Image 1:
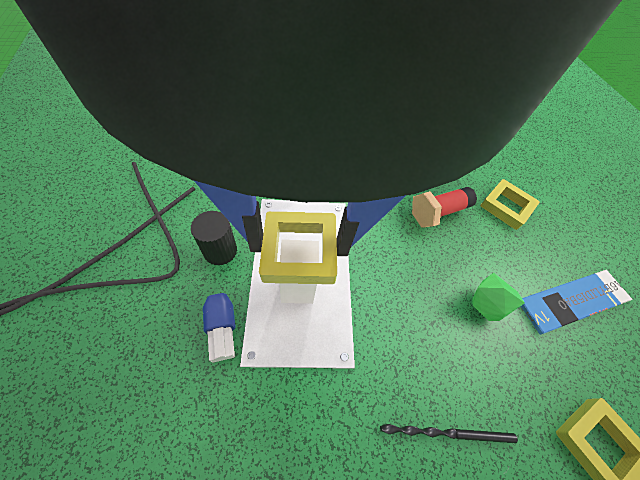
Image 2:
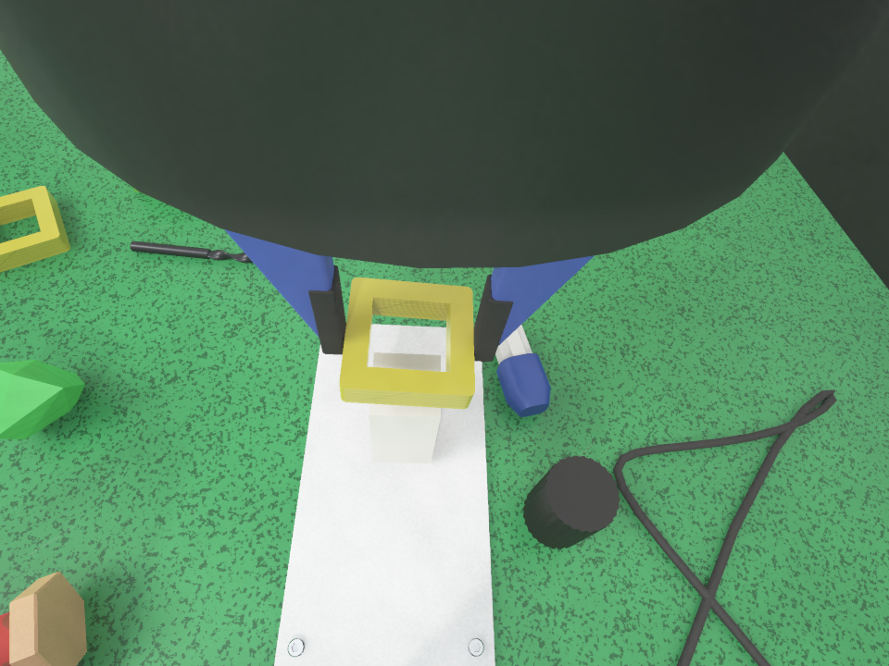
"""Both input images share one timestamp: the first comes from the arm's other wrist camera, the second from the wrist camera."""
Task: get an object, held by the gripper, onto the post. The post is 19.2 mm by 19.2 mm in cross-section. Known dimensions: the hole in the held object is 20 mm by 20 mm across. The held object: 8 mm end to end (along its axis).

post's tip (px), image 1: (299, 256)
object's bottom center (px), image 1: (300, 251)
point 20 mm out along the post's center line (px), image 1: (300, 235)
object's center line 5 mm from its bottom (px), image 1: (299, 245)
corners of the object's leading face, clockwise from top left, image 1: (268, 221), (334, 223), (335, 284), (260, 283)
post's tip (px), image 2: (406, 383)
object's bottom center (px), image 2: (408, 349)
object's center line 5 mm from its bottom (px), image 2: (409, 340)
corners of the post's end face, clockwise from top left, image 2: (374, 352), (440, 355), (440, 417), (368, 415)
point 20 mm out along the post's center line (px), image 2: (408, 348)
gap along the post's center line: 12.5 mm
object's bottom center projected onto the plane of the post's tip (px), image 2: (406, 371)
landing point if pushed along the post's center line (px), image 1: (299, 263)
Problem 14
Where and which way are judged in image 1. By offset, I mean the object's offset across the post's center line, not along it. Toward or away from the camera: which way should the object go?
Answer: Away from the camera
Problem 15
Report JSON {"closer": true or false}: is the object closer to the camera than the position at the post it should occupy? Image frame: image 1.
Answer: {"closer": true}
